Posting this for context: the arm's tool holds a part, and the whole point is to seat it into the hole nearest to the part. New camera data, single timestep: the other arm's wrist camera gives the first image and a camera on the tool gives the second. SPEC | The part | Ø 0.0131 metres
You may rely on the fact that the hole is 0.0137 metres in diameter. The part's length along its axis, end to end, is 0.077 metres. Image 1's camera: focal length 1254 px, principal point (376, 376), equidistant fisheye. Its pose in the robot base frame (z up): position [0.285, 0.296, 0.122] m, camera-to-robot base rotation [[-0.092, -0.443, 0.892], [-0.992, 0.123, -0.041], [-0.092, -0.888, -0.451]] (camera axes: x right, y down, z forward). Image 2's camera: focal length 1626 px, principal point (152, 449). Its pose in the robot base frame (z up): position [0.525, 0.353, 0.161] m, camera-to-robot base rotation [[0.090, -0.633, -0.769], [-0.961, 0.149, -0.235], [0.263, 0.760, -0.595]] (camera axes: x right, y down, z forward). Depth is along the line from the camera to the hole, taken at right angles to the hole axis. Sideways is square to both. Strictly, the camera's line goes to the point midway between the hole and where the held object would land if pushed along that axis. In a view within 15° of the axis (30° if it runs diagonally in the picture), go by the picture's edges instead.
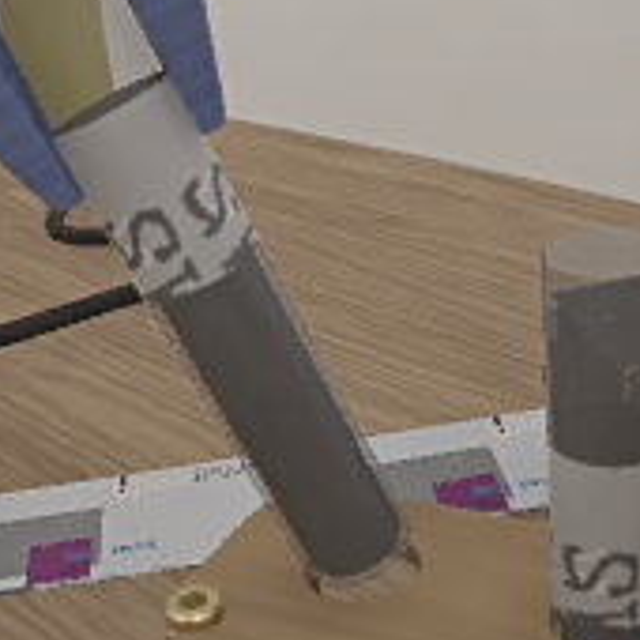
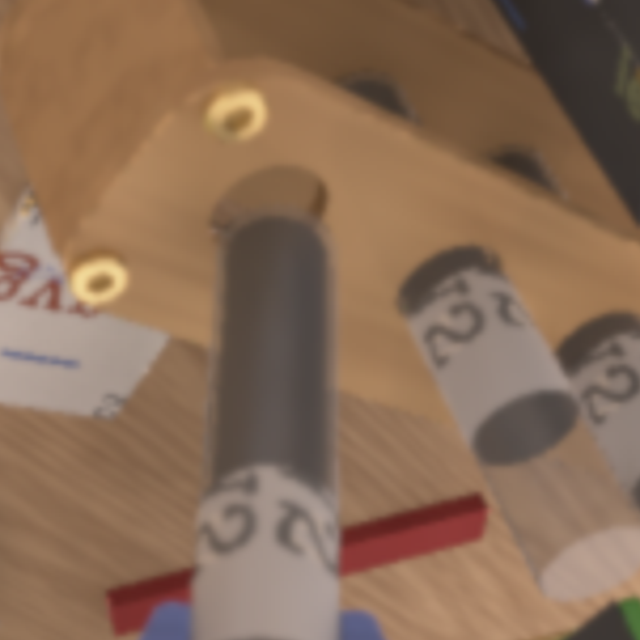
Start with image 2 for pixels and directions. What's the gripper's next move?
Tilt the part's rear end 17° right and 11° to the far side, pivoting on its tip. Move the part 0.7 mm right and 1.9 mm to the near side. Then guide it straight in.
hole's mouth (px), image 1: (362, 566)
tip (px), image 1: (362, 553)
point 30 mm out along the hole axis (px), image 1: (334, 332)
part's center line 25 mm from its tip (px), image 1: (260, 374)
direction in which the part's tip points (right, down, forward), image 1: [0.42, 0.81, 0.40]
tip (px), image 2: (277, 246)
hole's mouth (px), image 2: (269, 212)
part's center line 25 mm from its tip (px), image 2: (271, 410)
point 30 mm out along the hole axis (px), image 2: (361, 416)
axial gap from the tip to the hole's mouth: 3.3 mm
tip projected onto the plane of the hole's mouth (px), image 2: (267, 226)
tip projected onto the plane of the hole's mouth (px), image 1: (365, 576)
